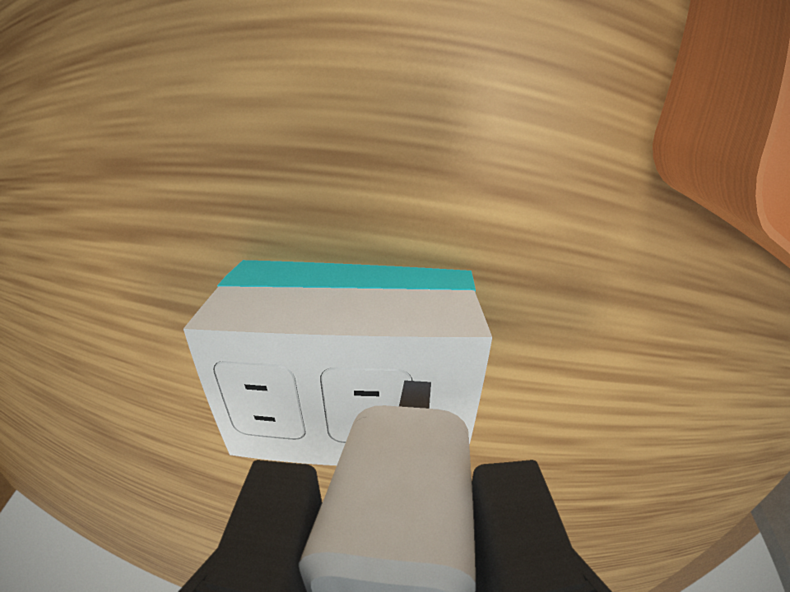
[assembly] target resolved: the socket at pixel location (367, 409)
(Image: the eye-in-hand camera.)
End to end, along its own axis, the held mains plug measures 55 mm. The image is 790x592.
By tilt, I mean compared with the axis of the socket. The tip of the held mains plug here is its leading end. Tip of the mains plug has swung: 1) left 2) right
2
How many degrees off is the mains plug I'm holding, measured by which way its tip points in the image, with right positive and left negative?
7.2°
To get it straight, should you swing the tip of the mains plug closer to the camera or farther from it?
closer
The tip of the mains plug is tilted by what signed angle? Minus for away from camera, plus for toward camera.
-11.3°
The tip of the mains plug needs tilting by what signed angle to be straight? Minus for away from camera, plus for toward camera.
+11.3°
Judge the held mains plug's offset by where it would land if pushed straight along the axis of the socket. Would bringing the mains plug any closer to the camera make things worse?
Yes
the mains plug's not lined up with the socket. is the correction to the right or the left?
to the left
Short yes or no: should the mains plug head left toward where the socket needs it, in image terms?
Yes
